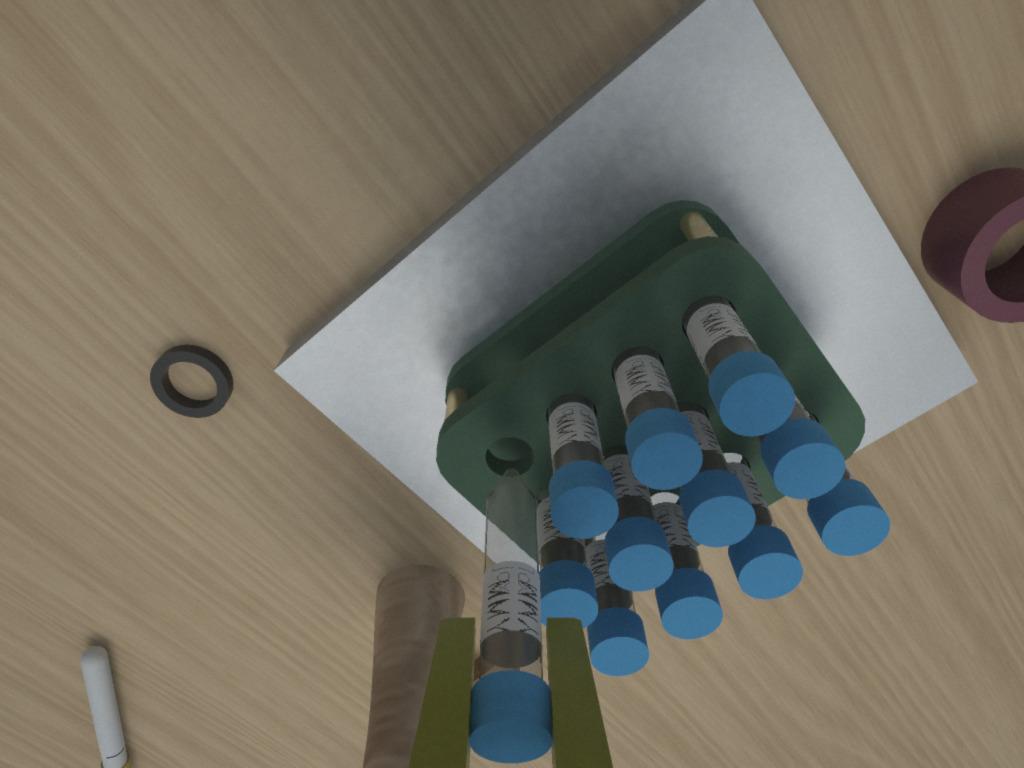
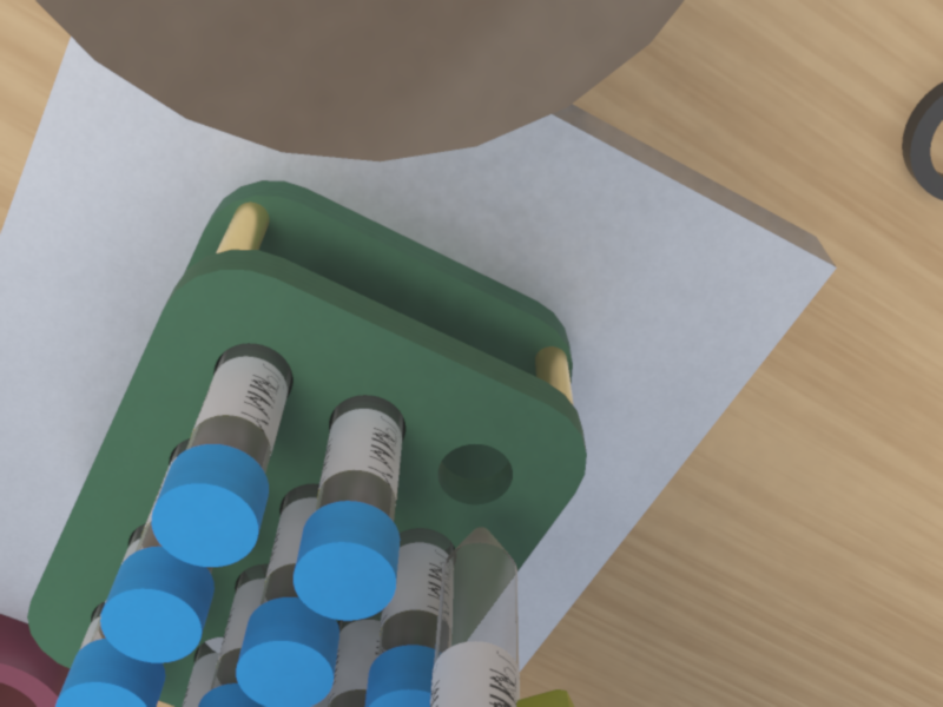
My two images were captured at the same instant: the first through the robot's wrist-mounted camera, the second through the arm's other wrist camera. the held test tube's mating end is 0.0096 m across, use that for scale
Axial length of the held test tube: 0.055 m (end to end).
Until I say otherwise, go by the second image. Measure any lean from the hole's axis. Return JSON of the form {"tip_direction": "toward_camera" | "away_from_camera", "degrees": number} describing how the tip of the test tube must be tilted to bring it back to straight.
{"tip_direction": "toward_camera", "degrees": 5}
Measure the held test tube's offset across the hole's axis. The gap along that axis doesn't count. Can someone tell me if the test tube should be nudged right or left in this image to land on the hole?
It should be nudged left.
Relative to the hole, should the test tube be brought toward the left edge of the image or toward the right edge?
It should be brought toward the left edge.
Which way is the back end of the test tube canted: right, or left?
It's canted left.
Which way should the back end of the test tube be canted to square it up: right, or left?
It should be canted right.
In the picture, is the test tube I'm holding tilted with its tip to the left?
No
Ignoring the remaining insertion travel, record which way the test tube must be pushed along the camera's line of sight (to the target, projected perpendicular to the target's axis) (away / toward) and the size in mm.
Toward, 3 mm
